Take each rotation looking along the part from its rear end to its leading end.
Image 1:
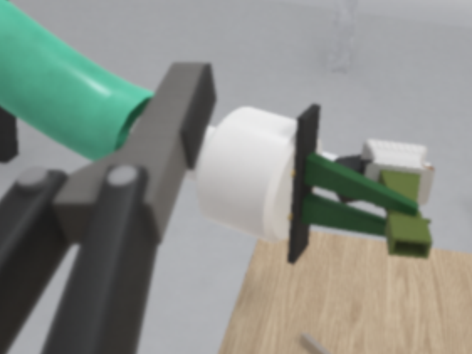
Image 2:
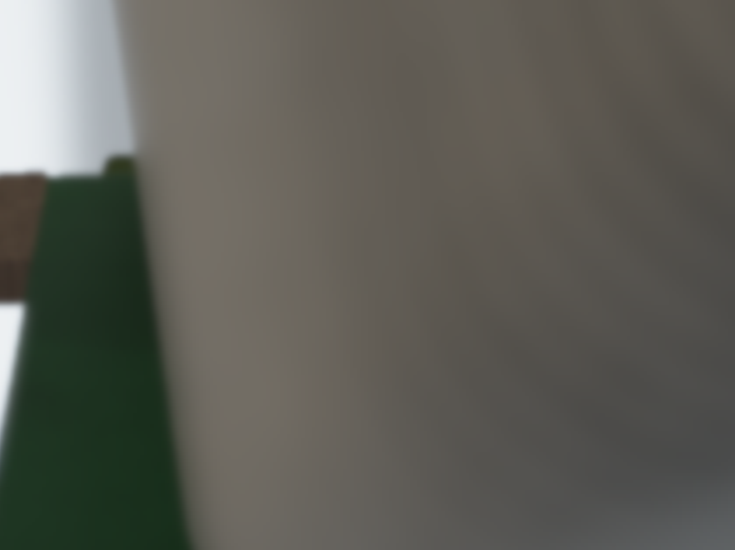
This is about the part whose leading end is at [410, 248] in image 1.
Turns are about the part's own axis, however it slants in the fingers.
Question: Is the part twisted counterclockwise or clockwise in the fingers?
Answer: counterclockwise
